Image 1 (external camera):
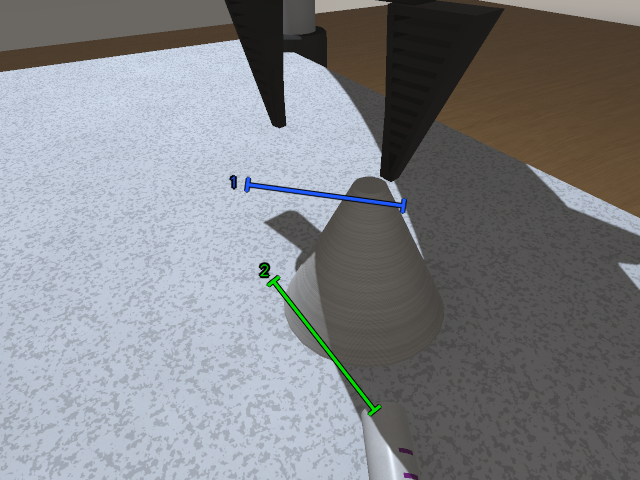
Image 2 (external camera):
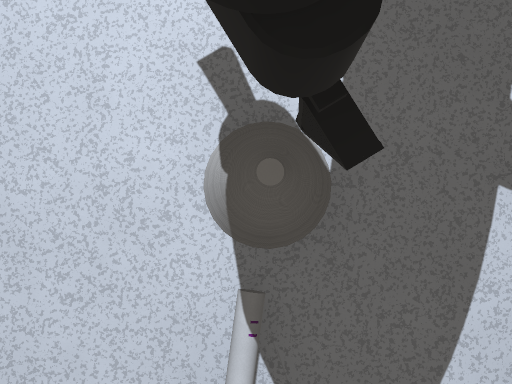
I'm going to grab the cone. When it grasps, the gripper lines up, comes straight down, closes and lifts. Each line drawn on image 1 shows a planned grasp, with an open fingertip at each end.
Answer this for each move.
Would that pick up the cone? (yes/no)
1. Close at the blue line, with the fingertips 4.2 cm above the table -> no
